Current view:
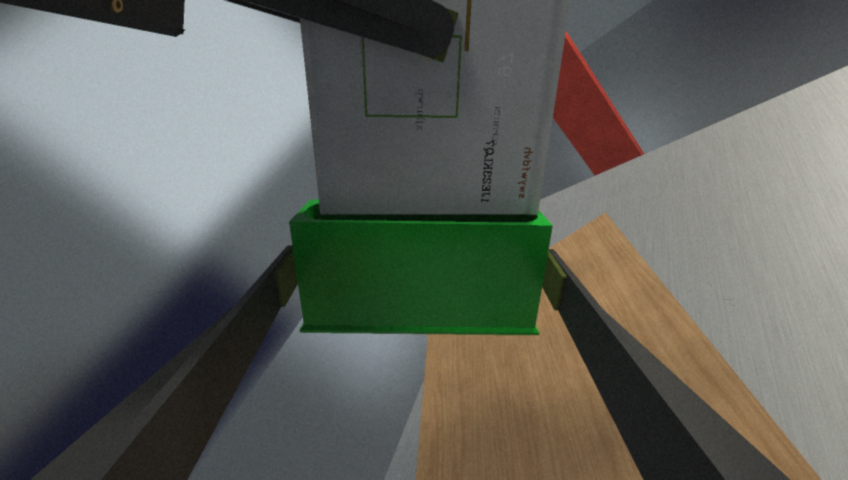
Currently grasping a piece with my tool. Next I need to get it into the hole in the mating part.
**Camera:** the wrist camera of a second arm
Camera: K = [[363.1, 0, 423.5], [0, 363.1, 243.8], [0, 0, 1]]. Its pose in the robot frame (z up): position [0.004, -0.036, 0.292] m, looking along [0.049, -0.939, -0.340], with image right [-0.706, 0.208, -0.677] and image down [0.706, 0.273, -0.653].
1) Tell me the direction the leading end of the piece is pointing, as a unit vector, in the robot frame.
[0.68, -0.14, -0.72]

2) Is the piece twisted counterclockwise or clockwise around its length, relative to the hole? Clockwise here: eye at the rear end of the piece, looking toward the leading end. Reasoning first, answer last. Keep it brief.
Across its leading end, its midline runs from (322, 208) to (530, 208)
Matched to the hole, that would run from (323, 206) to (532, 210)
So it's rolled about 3° counterclockwise
So: Counterclockwise

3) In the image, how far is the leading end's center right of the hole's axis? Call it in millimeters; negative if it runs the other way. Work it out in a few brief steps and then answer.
Leading end at (428, 208), hole at (421, 211)
Gap along the axis ≈ 0.2 mm
Pushed straight in, it lands at (428, 208)
Its miss has a component of 6.8 px right
Scale that way ≈ 2.56 px/mm
Offset = 6.8 / 2.56 = 2.7 mm
So: 2.7

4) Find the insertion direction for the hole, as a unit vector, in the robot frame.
[0.68, -0.14, -0.72]
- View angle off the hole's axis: 71°
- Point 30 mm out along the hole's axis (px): (422, 130)
